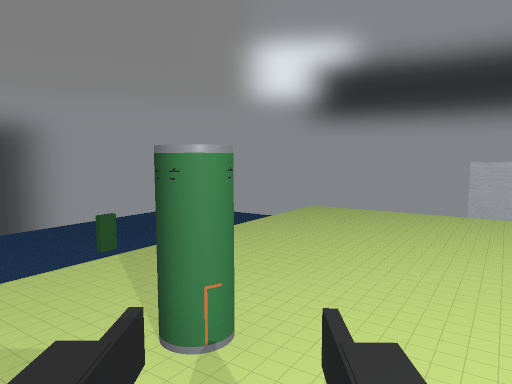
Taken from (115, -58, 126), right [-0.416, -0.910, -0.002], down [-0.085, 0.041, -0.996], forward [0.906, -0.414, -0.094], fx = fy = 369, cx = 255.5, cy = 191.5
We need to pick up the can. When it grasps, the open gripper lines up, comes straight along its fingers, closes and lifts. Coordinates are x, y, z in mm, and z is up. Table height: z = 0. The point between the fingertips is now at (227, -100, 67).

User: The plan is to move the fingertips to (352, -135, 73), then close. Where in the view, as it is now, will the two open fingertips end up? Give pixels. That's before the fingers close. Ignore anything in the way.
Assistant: (171, 235) and (258, 235)

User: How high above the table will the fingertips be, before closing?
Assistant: 73 mm

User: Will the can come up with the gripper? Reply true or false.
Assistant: false

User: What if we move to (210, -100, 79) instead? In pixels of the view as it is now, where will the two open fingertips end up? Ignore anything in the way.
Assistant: (152, 320) and (355, 321)

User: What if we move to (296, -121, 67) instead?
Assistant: (167, 269) and (279, 269)
